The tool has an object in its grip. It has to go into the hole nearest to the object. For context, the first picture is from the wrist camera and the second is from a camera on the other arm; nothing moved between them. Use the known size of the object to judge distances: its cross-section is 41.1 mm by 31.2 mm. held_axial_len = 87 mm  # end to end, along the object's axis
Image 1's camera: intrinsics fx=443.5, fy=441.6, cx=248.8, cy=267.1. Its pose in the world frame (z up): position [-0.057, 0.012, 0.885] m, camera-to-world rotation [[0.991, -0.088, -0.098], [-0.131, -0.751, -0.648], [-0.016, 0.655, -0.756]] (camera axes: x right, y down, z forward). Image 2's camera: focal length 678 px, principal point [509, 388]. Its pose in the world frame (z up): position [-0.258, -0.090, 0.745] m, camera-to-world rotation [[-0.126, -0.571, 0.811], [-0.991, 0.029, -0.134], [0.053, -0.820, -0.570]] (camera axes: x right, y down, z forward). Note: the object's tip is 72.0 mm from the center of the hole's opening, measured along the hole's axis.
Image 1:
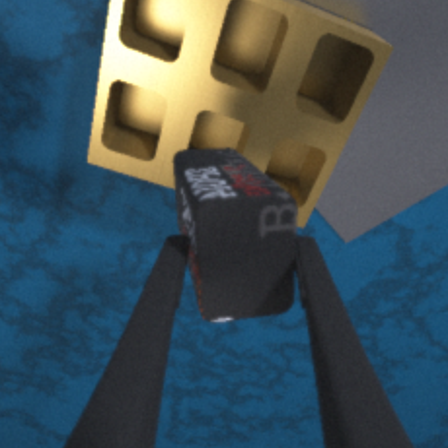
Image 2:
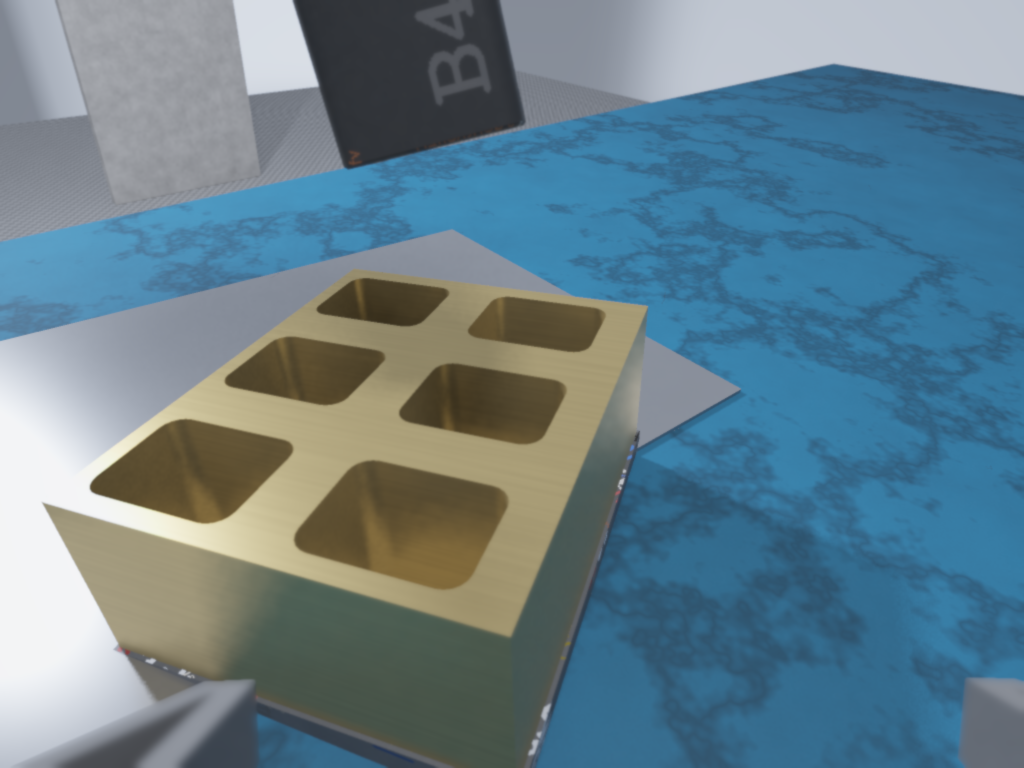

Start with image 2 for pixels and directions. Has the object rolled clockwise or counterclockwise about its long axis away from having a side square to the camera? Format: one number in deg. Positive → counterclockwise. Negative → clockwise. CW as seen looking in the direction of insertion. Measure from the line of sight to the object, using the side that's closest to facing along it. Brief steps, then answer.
Across its tip, its midline runs from [360, 166] to [522, 125]
Square to the camera, that would run from [358, 167] to [521, 125]
So it's rolled about 8° clockwise
So: -8
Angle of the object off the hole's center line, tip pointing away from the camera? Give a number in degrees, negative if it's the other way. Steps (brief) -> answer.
If it were straight, the object would be seen about 77° from end-on
It's seen about 90° from end-on
Its tail end leans 90 - 77 = 13° farther from the camera, so its tip points closer to the camera
So: -13
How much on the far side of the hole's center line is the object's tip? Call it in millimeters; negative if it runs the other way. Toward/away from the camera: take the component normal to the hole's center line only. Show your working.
Image 2: tip at [440, 146], hole at [484, 400]
Image 1: tip at [208, 192], hole at [215, 149]
Let g be the gap along the axis, d the offset away from image 2's camera, and s the offset to the right in image 2
s ≈ -7.0 mm
In image 2 it looks 60.0 mm out along the axis: 0.83 g + 0.56 d + 0.01 s = 60.0
In image 1 it looks -1.0 mm across the axis (right is positive): 0.97 d + 0.25 s = -1.0
Solving: g = 71.9 mm, d = 0.8 mm
So: 0.8
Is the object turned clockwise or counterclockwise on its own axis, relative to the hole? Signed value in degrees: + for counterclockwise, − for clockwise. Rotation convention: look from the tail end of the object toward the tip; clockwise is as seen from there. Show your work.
Across its tip, its midline runs from [360, 166] to [522, 125]
Matched to the hole, that would run from [371, 164] to [516, 126]
So it's rolled about 19° counterclockwise
So: 19
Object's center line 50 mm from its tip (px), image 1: [226, 224]
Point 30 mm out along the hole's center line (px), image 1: [212, 169]
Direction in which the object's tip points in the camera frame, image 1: [-0.22, -0.40, 0.89]
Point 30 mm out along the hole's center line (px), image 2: [479, 307]
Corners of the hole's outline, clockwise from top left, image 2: [440, 360], [572, 382], [538, 448], [391, 419]
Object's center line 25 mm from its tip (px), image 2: [410, 30]
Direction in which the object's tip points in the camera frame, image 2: [0.23, 0.91, 0.34]
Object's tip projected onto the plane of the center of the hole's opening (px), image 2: [460, 400]
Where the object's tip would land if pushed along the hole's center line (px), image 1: [215, 138]
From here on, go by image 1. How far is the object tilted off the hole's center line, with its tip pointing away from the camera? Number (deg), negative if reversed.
14
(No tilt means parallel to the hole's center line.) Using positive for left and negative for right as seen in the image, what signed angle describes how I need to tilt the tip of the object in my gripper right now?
-10°
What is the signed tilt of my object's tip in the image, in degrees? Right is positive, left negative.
-10°
